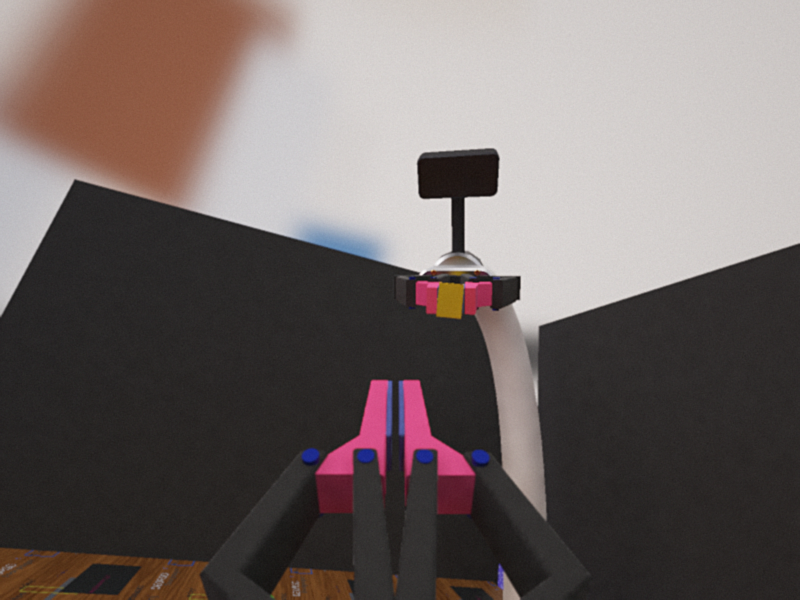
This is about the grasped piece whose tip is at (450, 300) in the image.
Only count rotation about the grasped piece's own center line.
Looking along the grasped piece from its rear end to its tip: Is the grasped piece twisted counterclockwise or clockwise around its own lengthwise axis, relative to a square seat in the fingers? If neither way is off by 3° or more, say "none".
counterclockwise
